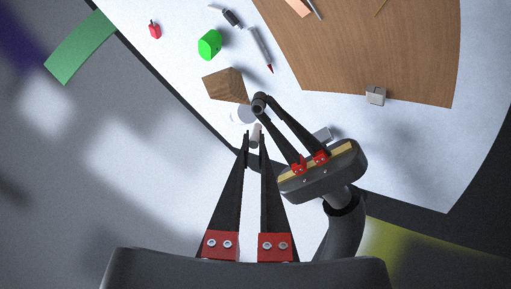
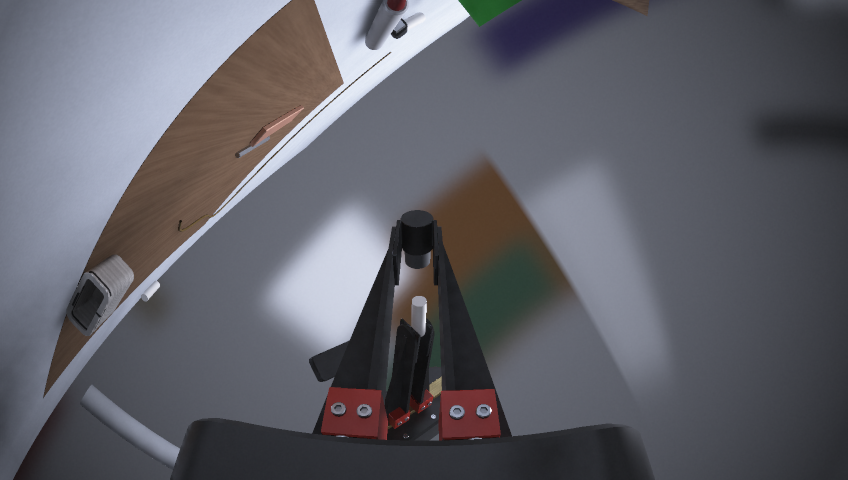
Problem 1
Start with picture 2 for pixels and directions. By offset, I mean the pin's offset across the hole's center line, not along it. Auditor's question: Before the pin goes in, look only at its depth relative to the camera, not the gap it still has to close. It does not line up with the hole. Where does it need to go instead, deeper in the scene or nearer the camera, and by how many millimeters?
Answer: Deeper in the scene, 6.6 mm

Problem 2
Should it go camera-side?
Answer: No.
